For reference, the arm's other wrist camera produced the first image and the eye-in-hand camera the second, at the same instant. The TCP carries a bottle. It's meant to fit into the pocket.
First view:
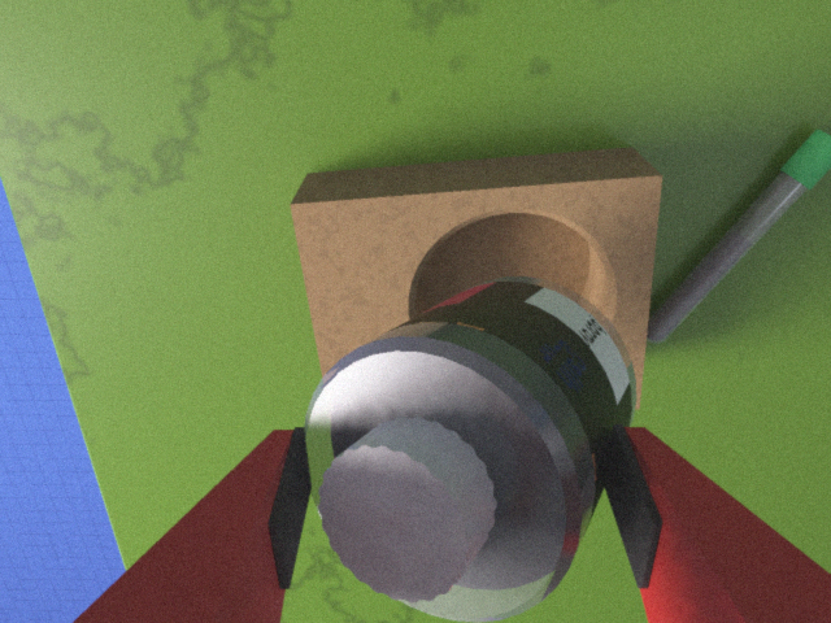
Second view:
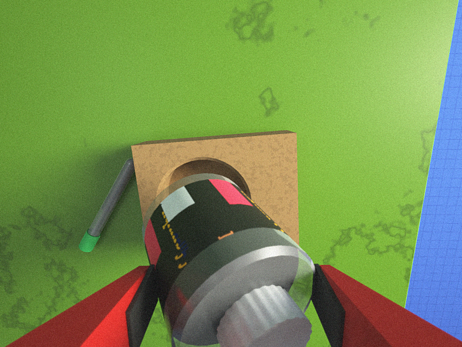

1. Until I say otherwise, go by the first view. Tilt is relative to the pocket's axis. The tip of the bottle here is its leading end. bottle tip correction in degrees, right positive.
-21
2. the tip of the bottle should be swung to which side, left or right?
left
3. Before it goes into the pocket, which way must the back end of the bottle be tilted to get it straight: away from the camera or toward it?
The back end must be tilted 20° away from the camera.
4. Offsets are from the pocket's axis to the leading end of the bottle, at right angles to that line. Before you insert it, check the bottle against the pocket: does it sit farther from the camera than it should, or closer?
Farther
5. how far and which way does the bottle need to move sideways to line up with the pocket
1 mm right
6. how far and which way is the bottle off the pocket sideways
1 mm left
